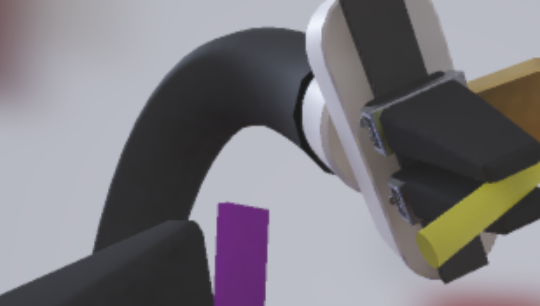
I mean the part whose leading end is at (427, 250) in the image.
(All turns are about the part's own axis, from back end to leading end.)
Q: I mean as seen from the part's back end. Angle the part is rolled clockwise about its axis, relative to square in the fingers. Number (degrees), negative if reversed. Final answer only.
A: 15

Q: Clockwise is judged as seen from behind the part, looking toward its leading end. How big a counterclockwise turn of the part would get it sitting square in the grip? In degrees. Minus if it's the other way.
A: 15

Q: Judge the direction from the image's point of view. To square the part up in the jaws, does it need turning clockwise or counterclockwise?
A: clockwise
